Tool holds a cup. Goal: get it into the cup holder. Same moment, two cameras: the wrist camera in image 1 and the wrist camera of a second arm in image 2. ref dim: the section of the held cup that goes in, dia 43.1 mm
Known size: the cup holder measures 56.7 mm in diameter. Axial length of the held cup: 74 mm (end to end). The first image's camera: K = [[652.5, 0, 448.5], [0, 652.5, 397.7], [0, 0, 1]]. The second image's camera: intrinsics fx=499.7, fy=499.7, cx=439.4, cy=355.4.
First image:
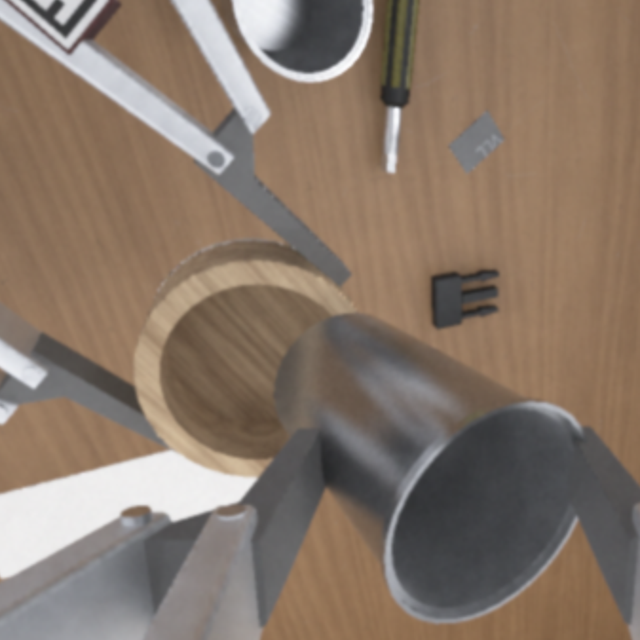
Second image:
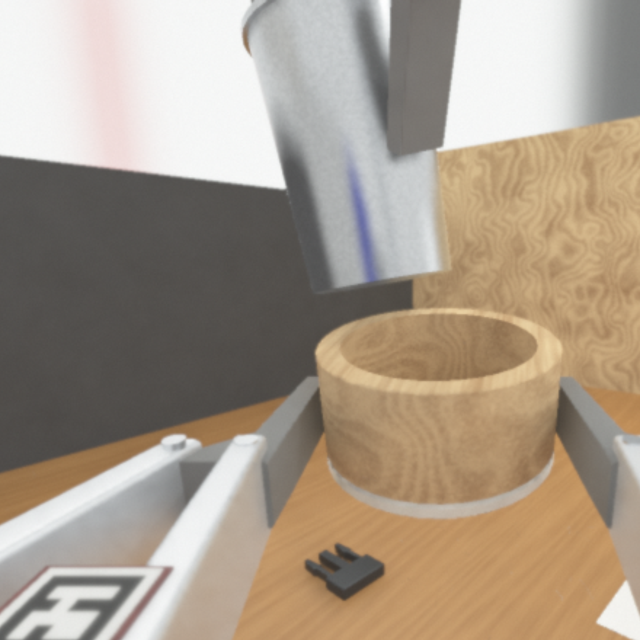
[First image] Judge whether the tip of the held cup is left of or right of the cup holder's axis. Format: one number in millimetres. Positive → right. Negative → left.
23

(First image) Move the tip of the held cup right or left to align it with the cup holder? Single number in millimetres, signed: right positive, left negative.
-23

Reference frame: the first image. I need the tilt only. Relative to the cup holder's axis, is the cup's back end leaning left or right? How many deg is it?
right, 15.5 degrees

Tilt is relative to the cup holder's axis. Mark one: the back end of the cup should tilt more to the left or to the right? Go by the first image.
left

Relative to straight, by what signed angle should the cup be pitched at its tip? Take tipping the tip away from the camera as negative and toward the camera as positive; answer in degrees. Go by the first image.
-5.7°
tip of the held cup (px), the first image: [345, 383]
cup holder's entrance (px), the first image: [261, 376]
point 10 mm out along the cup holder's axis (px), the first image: [263, 389]
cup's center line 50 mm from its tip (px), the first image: [436, 464]
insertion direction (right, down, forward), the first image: [-0.29, -0.39, 0.87]
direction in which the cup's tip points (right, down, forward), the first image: [-0.55, -0.40, 0.74]
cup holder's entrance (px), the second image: [438, 341]
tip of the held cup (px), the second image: [383, 282]
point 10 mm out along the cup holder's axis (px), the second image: [438, 307]
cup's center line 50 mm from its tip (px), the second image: [351, 114]
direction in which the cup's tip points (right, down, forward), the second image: [0.17, 0.98, 0.13]
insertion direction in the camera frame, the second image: [0.01, 0.93, 0.36]
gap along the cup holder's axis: 14 mm
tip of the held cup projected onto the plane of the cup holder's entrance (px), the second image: [385, 325]
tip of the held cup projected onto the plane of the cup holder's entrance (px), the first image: [338, 366]

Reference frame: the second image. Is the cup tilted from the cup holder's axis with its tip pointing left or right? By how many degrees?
right, 8.3 degrees
